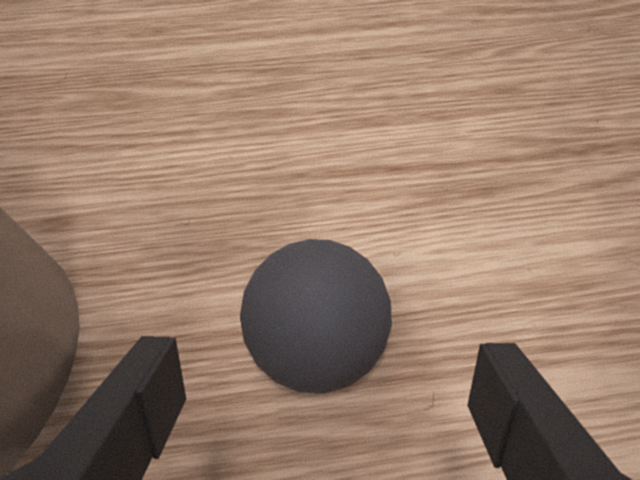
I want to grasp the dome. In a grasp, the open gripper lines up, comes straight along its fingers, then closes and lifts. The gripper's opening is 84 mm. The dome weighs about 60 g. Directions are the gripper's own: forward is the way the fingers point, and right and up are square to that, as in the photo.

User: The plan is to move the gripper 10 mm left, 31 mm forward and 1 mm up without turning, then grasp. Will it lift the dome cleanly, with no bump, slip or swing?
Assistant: No.

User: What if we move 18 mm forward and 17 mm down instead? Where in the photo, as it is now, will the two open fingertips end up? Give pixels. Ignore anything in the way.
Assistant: [207, 370] and [446, 375]

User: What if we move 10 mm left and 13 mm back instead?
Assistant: [124, 402] and [450, 410]

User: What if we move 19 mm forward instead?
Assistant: [202, 329] and [452, 334]

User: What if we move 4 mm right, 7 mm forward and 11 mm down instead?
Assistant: [207, 379] and [470, 385]
